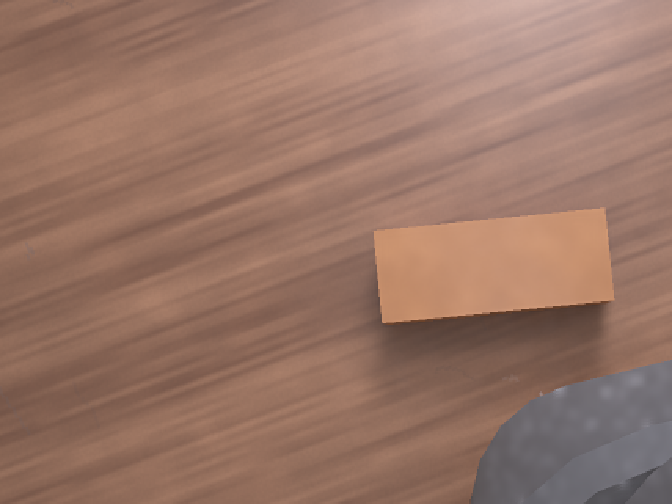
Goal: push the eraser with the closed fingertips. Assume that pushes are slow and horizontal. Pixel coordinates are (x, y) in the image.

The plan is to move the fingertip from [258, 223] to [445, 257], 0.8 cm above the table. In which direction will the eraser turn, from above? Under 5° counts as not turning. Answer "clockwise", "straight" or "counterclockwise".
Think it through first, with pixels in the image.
In the image, it goes mostly right.
The center of mass is at [493, 268].
The push's line passes through the center of mass.
Pushing right, through the center of mass, slides it with almost no turn.
Answer: straight
